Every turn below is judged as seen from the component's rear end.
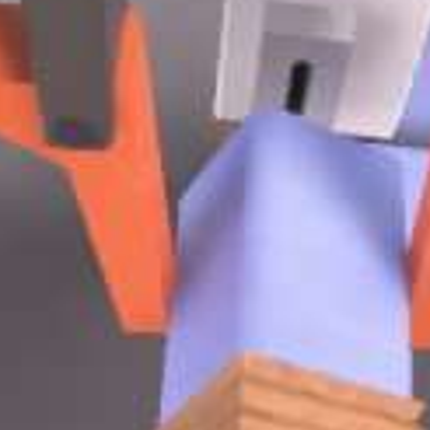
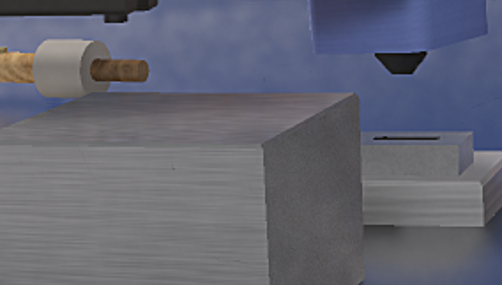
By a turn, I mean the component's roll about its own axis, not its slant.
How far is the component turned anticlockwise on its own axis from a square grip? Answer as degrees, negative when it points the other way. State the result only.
-27
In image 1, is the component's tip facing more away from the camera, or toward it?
Away
